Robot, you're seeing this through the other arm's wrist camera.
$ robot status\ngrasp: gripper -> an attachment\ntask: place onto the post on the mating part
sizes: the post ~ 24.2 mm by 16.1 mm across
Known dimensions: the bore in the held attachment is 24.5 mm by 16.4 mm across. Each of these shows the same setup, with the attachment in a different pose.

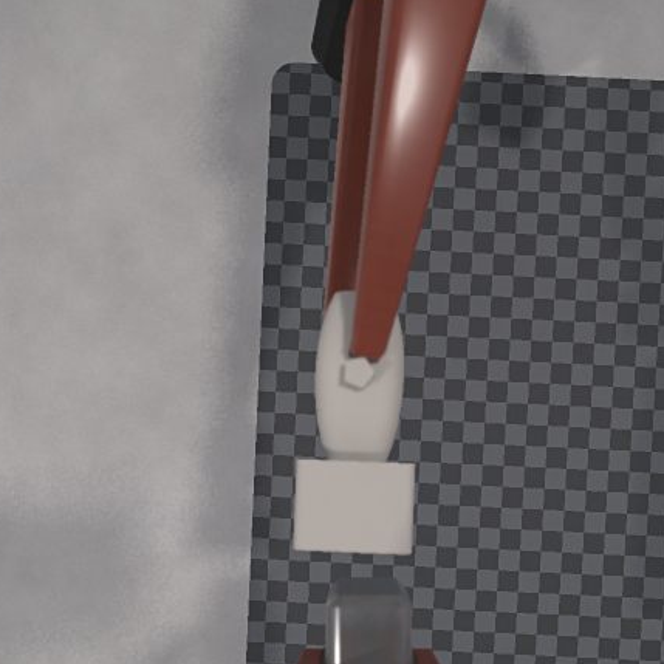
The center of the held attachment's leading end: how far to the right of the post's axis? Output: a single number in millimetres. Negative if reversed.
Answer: -3
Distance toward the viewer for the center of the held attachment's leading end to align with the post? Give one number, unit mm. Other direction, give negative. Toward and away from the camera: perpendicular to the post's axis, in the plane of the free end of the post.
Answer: 0
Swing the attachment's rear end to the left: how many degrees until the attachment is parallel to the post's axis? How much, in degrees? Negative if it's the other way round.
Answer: 2
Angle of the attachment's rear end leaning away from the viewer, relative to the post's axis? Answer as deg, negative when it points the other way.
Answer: 0
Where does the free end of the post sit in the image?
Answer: x=368, y=585
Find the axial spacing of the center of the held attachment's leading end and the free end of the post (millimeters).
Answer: 8 mm

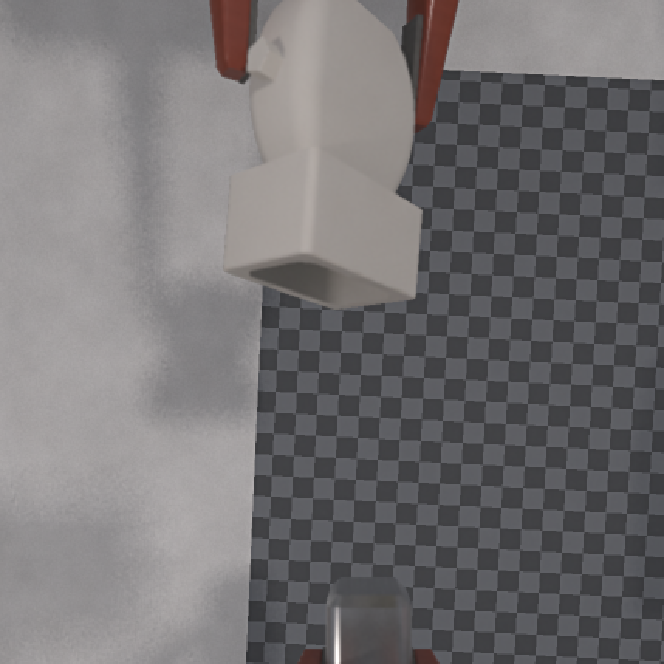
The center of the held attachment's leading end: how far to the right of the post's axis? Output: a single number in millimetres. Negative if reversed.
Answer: -9
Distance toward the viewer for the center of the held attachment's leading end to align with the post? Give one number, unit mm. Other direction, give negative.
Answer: -13
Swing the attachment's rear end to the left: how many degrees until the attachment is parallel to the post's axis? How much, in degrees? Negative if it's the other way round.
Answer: 4
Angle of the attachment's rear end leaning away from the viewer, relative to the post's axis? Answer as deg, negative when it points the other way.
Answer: 0
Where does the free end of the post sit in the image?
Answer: x=368, y=585
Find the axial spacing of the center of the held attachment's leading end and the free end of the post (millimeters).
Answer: 57 mm

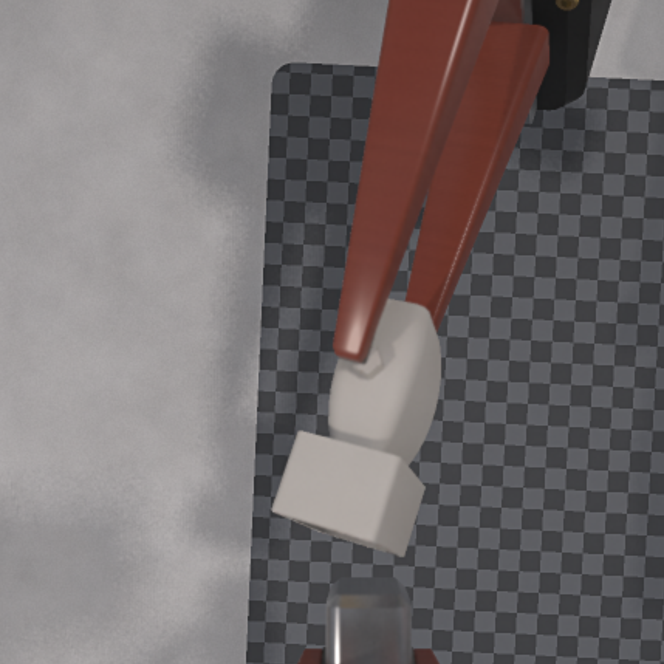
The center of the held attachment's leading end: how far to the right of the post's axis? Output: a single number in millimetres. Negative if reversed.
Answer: -5
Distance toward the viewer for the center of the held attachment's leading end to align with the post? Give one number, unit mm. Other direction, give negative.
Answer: 3
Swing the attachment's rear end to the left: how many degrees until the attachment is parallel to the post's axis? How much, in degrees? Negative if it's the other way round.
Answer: 18
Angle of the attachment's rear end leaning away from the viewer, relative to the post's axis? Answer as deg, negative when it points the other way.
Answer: 9
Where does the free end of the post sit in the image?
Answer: x=368, y=585
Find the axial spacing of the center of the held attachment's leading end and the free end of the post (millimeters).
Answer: 10 mm

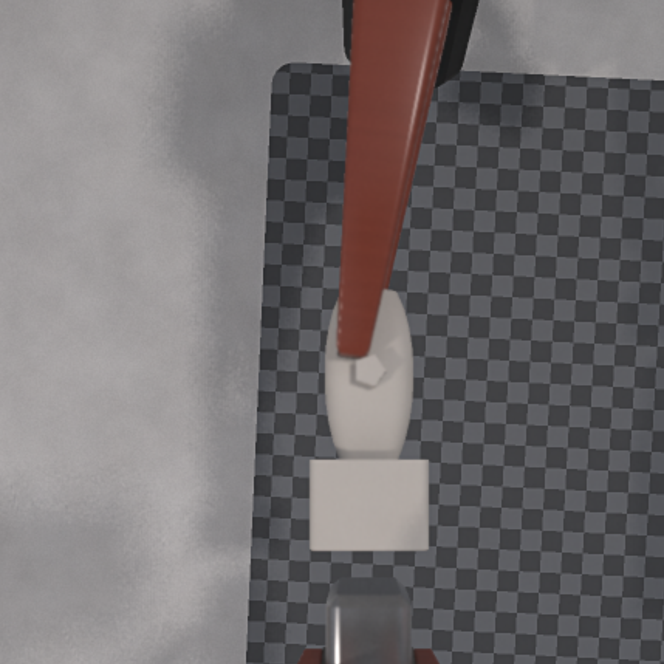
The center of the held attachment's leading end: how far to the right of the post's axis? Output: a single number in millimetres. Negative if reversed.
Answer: 0
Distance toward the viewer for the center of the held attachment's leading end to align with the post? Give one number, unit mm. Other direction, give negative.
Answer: 0
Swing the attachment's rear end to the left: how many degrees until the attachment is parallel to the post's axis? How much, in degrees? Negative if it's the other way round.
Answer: 0
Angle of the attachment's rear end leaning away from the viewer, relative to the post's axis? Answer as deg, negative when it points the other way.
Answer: 0
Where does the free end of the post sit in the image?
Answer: x=368, y=585
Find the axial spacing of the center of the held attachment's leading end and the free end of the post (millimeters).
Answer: 9 mm

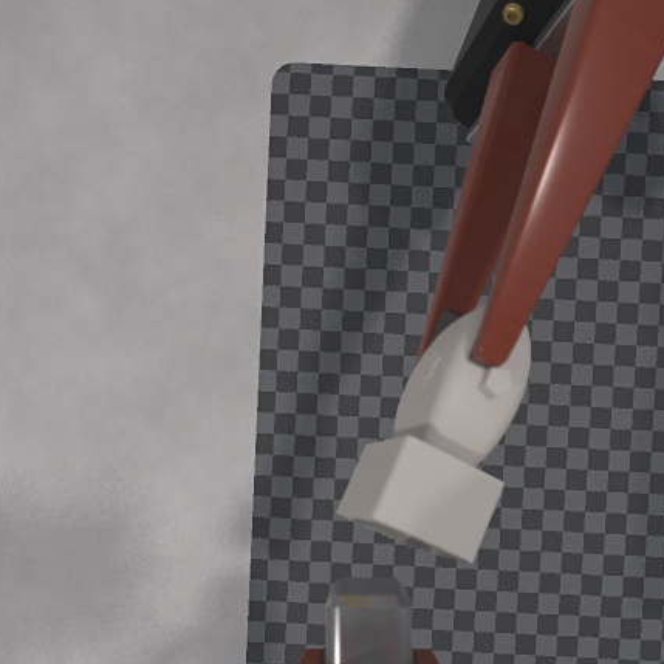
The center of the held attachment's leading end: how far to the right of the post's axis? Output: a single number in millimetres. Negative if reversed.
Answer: 6
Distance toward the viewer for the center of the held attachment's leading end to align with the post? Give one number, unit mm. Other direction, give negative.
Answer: 1
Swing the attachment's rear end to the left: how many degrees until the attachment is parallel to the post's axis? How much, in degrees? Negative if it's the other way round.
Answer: 23
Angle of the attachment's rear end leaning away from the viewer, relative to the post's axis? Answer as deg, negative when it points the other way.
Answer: 10
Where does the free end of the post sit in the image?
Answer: x=368, y=585
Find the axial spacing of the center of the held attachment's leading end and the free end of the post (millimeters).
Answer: 10 mm

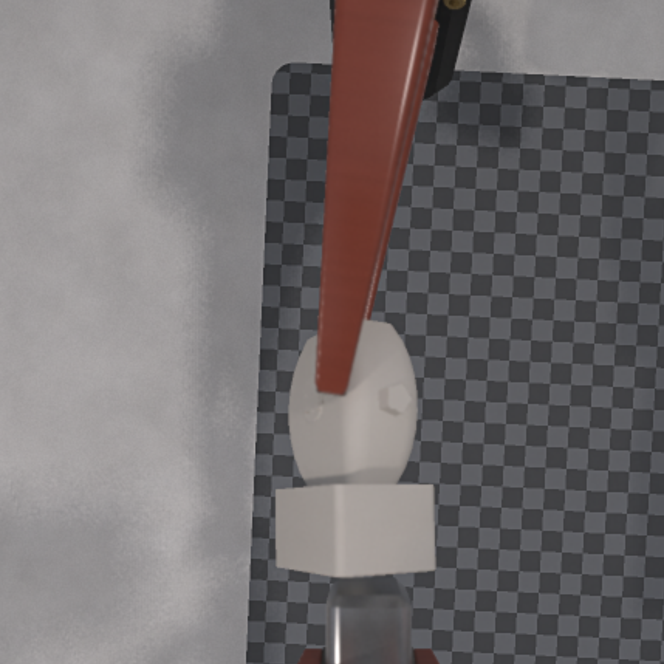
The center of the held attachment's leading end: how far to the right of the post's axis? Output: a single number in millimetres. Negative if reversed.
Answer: -3
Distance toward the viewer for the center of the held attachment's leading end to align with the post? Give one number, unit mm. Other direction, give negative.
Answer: 0
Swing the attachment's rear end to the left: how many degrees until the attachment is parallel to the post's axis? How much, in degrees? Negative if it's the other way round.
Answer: -1
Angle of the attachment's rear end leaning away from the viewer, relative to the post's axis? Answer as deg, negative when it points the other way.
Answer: 4
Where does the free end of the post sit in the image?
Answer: x=368, y=585
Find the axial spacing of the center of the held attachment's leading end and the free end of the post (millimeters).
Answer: 3 mm

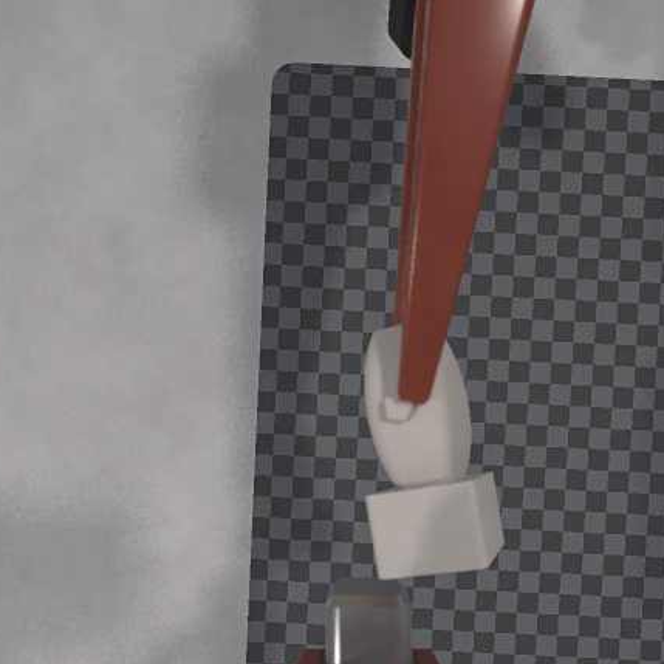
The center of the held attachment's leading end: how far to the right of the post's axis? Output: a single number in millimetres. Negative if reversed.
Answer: 16
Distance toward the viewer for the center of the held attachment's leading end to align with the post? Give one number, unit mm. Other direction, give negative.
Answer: 6
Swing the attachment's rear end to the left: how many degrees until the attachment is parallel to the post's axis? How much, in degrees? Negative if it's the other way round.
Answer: -9
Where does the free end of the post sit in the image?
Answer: x=368, y=585
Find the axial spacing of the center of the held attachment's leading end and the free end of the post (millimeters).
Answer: 4 mm

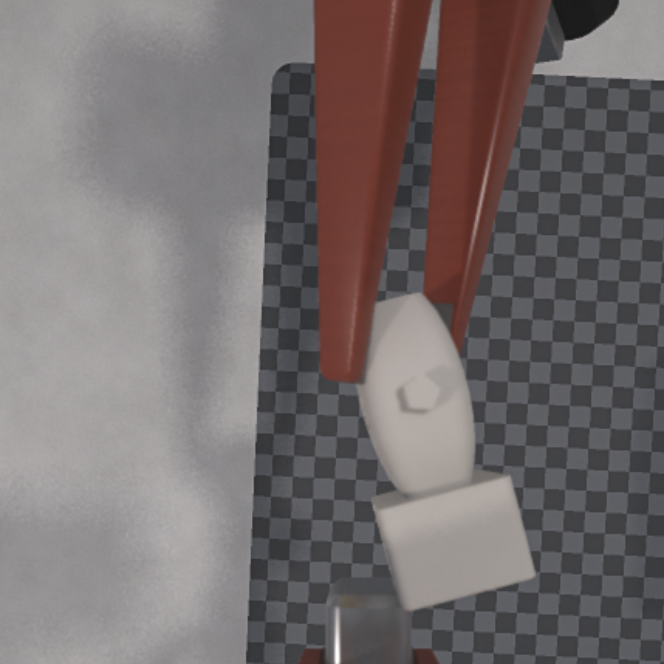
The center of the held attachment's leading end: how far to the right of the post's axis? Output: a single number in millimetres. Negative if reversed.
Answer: 16
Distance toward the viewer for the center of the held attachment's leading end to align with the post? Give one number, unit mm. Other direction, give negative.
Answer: -15
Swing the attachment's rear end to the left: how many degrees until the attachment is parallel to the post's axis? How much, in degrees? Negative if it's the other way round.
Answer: -15
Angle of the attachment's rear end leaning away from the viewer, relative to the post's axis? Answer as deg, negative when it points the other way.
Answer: -3
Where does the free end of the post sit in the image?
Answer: x=368, y=585
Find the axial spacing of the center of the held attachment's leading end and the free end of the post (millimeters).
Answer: 4 mm
